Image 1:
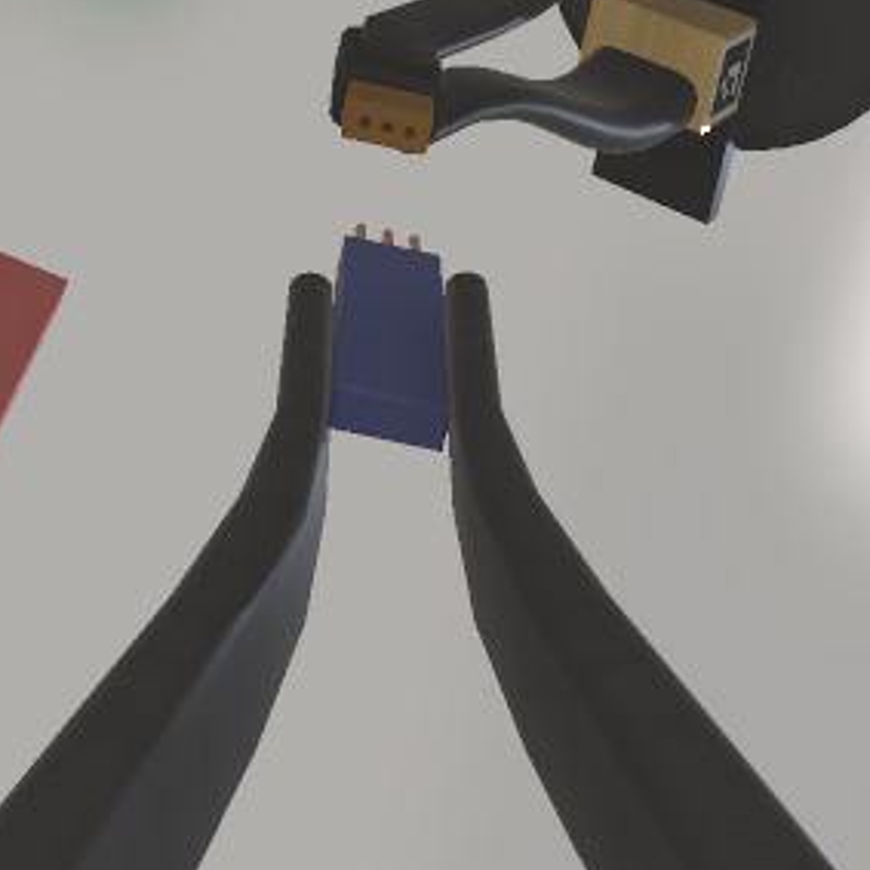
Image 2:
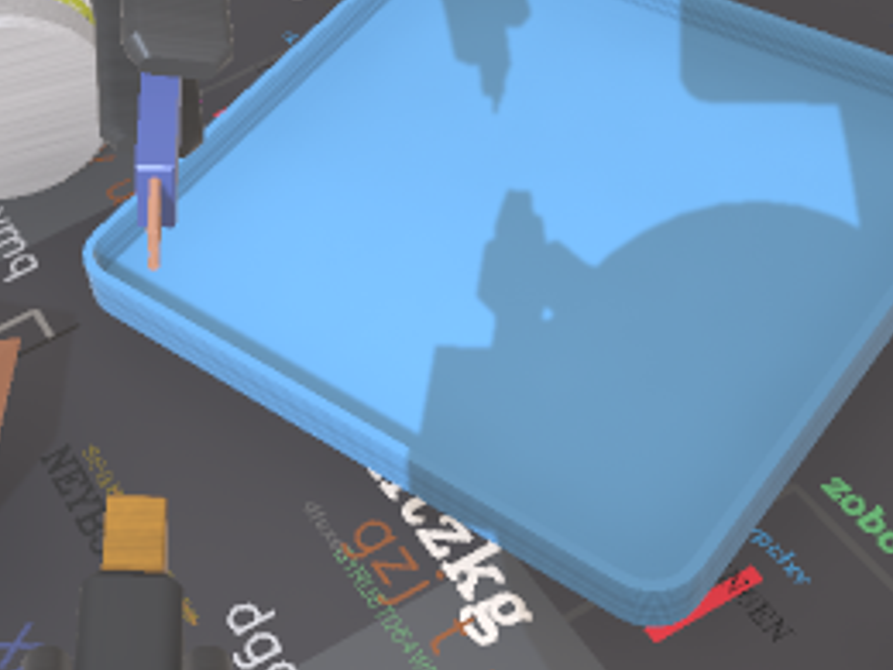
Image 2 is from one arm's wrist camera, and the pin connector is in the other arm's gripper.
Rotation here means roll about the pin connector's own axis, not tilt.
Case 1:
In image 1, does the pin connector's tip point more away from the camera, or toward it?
Away
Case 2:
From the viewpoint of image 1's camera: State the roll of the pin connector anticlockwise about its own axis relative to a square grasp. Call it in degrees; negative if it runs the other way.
-13
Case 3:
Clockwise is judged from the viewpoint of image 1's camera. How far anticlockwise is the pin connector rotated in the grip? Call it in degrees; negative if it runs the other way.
-13
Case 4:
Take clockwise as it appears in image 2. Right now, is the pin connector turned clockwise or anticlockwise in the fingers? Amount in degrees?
13° anticlockwise
